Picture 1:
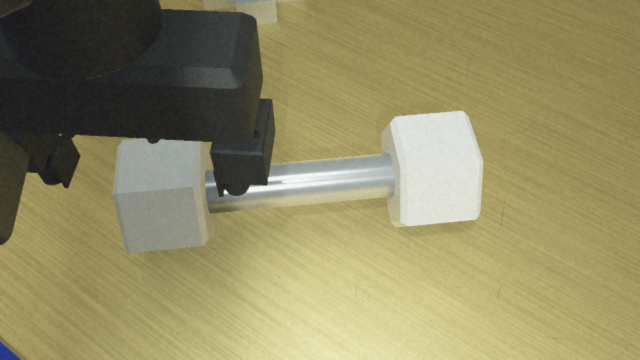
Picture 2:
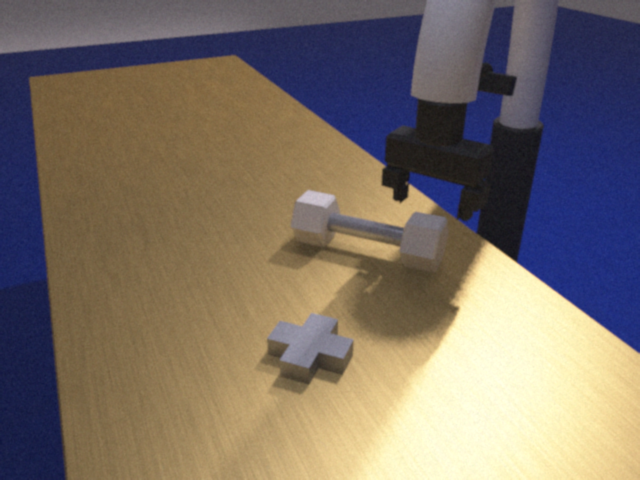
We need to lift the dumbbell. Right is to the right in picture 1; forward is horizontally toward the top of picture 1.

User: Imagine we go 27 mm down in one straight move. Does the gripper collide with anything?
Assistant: No
